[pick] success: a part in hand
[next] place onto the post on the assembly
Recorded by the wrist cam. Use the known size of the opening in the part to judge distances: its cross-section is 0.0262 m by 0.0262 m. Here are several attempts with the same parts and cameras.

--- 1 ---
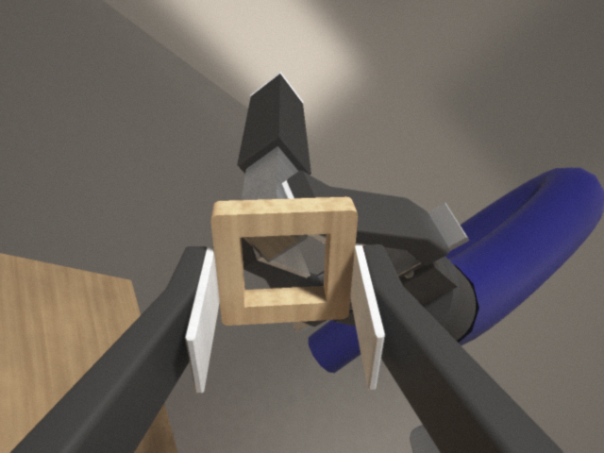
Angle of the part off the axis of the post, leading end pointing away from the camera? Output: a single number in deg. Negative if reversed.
1
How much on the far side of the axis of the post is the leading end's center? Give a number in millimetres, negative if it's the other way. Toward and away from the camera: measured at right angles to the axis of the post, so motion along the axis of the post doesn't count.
5
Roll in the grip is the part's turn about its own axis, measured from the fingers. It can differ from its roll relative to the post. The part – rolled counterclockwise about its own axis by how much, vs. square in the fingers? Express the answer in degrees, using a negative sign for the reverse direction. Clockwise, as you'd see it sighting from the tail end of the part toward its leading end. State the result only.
0
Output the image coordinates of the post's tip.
(272, 238)

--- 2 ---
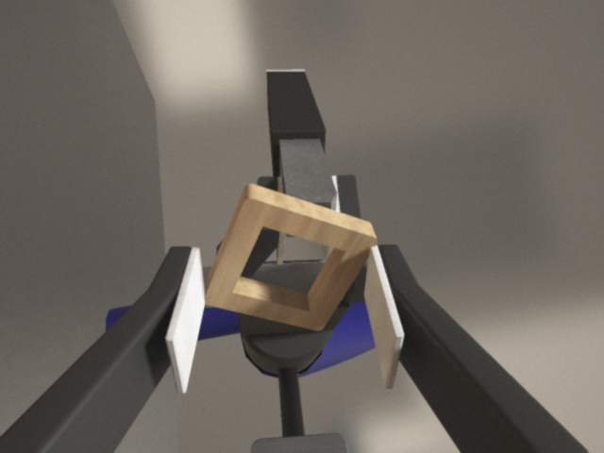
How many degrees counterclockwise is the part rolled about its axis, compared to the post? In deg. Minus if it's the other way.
-23
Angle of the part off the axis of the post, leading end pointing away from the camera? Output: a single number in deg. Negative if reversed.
-1
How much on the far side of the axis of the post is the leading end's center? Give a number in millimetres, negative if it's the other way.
8
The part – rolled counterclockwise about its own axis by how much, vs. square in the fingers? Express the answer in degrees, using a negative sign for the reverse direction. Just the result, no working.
-23
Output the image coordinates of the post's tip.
(311, 219)

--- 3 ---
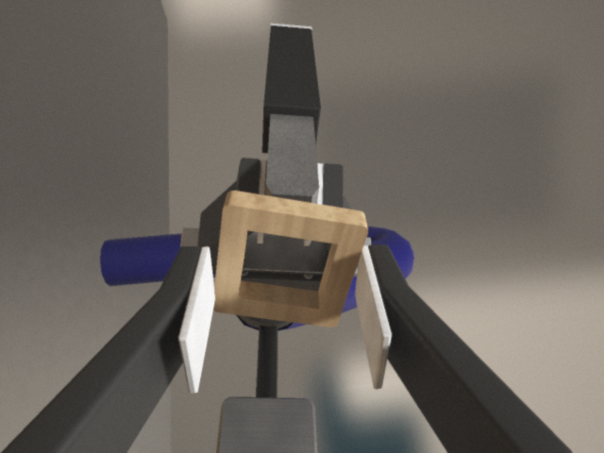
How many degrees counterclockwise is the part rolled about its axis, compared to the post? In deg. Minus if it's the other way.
-6
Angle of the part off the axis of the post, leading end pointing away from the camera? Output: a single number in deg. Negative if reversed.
7
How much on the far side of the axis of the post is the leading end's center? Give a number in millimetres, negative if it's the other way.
14
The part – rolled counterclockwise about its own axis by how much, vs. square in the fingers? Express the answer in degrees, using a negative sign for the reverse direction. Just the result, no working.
-10
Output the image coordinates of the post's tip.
(290, 210)

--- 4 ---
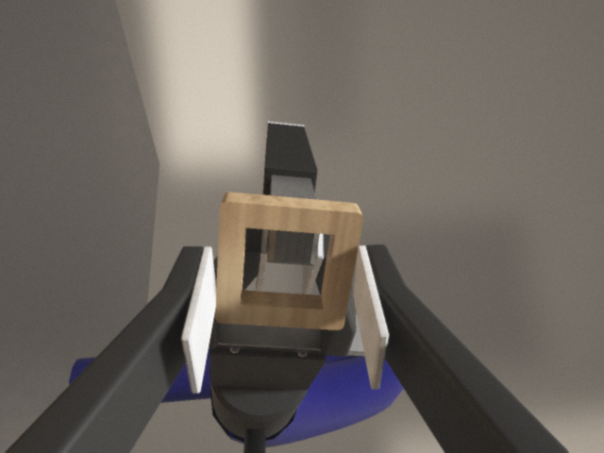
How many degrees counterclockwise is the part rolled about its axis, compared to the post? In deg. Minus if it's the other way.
0
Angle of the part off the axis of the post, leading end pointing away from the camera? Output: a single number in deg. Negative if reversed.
0
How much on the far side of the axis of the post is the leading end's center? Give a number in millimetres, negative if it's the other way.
4
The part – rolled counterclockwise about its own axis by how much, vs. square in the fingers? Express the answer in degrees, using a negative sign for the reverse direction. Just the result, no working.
-6
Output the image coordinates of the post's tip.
(294, 245)

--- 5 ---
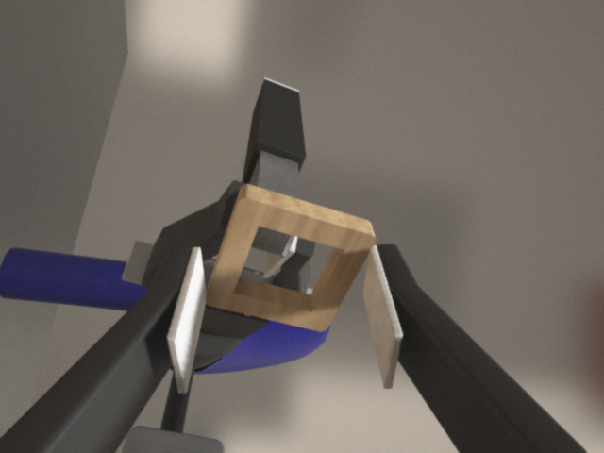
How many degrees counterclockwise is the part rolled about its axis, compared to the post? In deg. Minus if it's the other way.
1
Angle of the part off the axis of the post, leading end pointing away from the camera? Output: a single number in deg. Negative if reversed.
0
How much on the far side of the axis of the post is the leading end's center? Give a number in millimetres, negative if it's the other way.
1
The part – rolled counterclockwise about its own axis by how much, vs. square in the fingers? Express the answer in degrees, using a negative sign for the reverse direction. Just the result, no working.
-20
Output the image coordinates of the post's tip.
(271, 236)

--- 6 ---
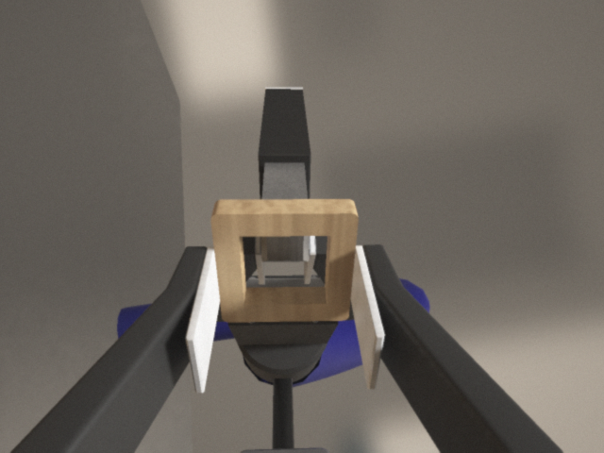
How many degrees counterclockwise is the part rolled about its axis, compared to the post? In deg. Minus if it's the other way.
0
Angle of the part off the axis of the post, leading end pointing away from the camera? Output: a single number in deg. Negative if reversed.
0
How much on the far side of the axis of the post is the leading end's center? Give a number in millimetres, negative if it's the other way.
0
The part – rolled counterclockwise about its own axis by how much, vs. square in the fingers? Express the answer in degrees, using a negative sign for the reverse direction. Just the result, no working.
0
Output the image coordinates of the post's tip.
(285, 246)

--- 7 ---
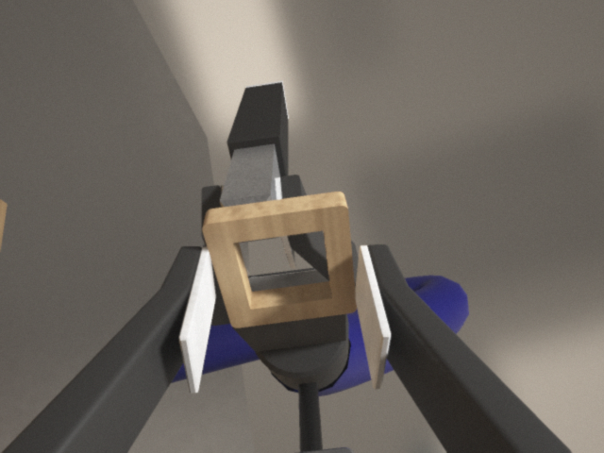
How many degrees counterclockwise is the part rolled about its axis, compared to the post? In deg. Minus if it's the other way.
0
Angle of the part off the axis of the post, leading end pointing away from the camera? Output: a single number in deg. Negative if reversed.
-3
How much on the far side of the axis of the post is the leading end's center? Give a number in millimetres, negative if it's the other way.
9
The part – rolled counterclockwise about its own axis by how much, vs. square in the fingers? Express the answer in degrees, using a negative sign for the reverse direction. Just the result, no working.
8
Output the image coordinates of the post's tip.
(249, 222)
